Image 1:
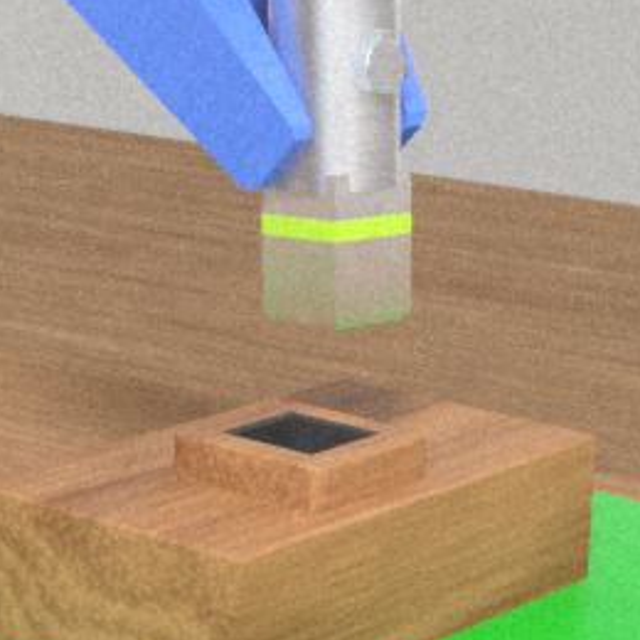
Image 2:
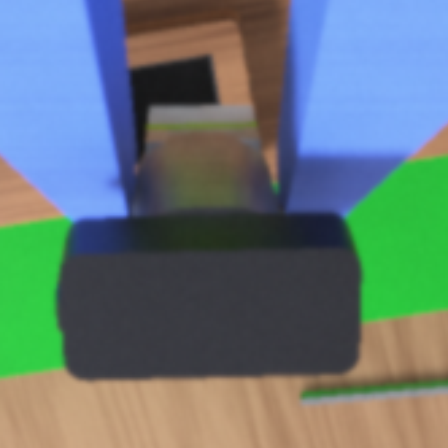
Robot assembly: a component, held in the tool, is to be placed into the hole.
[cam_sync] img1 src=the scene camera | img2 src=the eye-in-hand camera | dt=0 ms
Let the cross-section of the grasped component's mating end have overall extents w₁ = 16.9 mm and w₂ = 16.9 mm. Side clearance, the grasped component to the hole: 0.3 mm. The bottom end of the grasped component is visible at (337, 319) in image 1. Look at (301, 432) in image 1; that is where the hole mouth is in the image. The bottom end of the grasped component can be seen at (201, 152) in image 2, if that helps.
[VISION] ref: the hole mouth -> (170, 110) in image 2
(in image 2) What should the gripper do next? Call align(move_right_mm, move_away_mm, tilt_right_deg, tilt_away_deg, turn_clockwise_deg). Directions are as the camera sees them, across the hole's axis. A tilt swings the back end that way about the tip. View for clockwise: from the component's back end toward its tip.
align(-5.8, -1.1, -1, 5, -9)
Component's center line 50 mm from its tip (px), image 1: (334, 9)
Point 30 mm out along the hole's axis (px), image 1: (308, 251)
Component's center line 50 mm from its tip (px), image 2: (207, 252)
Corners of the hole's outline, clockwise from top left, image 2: (114, 73), (209, 57), (224, 147), (132, 162)
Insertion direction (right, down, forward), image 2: [0.00, -0.37, 0.93]
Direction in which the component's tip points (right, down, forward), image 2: [-0.02, -0.29, 0.96]
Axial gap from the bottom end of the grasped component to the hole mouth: 18.4 mm
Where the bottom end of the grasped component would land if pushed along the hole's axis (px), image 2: (201, 117)
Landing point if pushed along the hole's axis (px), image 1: (332, 429)

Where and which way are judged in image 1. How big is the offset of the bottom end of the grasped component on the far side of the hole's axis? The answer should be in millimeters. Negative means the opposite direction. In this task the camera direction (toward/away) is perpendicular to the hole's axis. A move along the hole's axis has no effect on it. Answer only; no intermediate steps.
+2.9

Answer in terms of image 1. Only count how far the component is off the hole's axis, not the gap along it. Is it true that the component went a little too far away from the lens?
Yes
